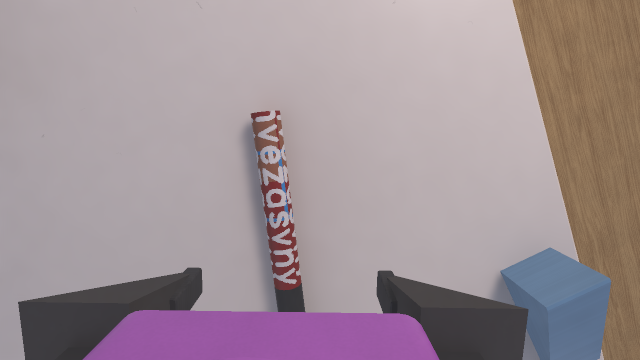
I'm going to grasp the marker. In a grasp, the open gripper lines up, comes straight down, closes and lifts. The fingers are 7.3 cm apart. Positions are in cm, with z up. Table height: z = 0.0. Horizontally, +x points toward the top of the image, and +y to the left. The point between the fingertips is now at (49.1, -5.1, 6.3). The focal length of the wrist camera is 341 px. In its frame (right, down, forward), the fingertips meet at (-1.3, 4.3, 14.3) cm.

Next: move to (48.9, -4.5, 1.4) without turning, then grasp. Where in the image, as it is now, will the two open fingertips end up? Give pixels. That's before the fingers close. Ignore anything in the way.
(221, 244) and (351, 246)

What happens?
It slips out of the fingers as they lift.
